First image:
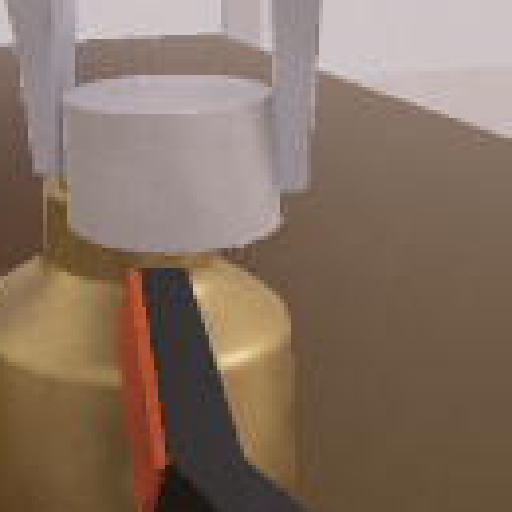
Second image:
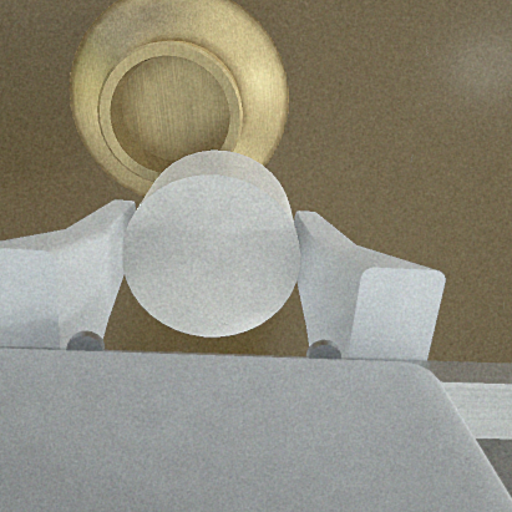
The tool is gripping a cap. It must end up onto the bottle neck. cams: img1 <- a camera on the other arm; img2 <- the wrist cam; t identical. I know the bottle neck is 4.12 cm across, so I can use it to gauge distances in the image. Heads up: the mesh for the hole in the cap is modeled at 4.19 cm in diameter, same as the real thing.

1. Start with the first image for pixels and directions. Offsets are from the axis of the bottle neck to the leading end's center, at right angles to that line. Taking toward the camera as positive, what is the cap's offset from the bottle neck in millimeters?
33 mm
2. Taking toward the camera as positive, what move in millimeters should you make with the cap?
-33 mm
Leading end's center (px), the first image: x=173, y=218
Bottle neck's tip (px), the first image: x=127, y=181
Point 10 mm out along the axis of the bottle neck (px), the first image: x=127, y=139
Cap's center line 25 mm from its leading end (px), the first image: x=166, y=98
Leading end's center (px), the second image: x=217, y=221
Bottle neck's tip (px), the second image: x=170, y=117
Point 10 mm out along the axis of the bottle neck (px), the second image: x=166, y=123
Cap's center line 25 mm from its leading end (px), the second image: x=212, y=258
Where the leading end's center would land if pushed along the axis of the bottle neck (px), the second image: x=217, y=219
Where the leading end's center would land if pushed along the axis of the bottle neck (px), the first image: x=173, y=226
